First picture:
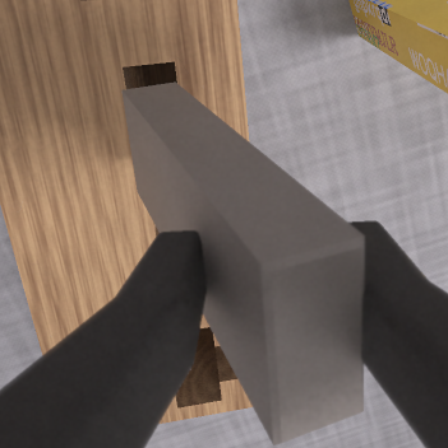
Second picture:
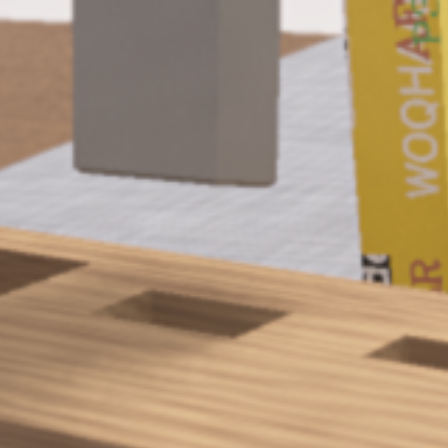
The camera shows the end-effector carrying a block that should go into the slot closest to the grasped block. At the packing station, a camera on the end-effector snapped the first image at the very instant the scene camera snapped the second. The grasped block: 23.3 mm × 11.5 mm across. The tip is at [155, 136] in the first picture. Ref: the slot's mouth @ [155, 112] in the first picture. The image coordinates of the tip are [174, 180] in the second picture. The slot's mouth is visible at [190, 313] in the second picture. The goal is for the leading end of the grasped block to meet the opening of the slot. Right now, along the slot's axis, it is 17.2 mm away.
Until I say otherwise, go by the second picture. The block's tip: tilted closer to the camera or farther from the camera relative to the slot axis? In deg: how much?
11° closer

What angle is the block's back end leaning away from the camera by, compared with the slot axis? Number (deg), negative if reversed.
11

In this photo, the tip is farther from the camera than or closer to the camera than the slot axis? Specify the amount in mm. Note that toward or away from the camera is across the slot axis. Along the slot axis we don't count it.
0.0 mm

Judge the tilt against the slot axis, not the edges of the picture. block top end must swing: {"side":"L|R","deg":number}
{"side":"L","deg":7}

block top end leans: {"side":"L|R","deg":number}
{"side":"R","deg":7}
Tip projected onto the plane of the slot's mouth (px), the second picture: [190, 313]
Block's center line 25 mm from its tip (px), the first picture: [185, 175]
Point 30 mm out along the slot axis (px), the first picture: [154, 158]
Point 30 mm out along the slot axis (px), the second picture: [162, 76]
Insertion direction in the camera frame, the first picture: [-0.16, -0.39, 0.91]

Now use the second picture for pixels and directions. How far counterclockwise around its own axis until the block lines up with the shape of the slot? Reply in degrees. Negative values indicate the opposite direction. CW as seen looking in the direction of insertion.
1
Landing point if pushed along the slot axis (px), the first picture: [155, 112]
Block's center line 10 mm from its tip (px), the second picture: [175, 98]
